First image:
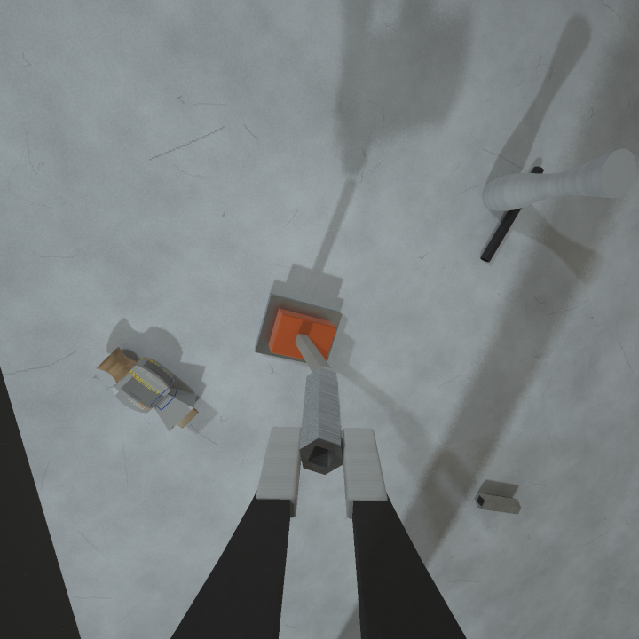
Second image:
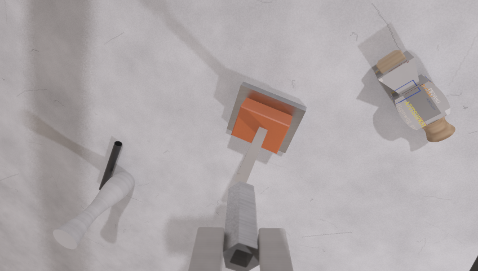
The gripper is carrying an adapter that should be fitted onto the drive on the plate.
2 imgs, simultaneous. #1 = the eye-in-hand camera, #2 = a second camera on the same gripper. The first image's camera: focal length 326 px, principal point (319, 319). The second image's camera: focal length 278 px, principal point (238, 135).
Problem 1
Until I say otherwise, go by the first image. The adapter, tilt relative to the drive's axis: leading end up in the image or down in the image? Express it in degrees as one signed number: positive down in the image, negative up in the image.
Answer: -8

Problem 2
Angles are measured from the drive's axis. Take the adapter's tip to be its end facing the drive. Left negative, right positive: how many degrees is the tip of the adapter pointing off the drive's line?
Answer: 15°

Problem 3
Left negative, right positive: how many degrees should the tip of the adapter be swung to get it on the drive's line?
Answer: -15°

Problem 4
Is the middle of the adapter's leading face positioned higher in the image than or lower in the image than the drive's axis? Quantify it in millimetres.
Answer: 1 mm higher
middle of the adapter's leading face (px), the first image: (322, 381)
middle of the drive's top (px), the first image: (323, 373)
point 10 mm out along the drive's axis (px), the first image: (329, 382)
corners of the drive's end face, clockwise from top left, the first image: (319, 365), (332, 368), (328, 381), (315, 378)
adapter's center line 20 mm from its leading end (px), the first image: (322, 411)
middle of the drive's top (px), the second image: (241, 179)
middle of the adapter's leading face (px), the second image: (242, 193)
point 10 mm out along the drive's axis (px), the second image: (235, 191)
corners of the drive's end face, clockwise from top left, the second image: (237, 172), (248, 177), (245, 185), (234, 181)
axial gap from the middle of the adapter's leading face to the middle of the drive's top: 10 mm
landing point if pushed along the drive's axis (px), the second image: (246, 181)
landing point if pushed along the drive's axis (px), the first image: (317, 372)
